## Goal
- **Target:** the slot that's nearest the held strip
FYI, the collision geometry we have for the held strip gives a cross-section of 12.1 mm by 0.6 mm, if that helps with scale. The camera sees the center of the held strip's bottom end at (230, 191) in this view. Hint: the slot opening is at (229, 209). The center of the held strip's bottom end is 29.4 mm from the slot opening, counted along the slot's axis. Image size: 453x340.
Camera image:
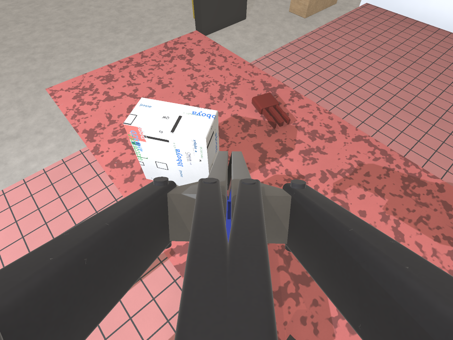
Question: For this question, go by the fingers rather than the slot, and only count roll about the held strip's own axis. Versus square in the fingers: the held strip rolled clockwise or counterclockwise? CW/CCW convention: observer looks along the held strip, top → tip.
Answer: Clockwise
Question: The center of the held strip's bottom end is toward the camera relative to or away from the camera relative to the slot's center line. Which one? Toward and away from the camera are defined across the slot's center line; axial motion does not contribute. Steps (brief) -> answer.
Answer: Tip at (230, 191), slot at (229, 209)
Gap along the axis ≈ 29.4 mm
Pushed straight in, it lands at (229, 214)
Its miss has a component of 4.7 px toward the camera
Scale that way ≈ 1.33 px/mm
Offset = 4.7 / 1.33 = 3.5 mm
Answer: Toward
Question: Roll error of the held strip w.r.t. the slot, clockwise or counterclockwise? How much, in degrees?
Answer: Clockwise, 10 degrees
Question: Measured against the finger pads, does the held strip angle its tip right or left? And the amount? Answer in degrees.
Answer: Right, 1 degree
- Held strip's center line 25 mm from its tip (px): (229, 164)
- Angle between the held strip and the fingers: 54 degrees
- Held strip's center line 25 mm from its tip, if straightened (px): (230, 164)
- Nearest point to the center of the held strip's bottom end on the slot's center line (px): (230, 186)
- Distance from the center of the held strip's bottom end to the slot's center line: 3.5 mm
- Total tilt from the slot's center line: 1 degree
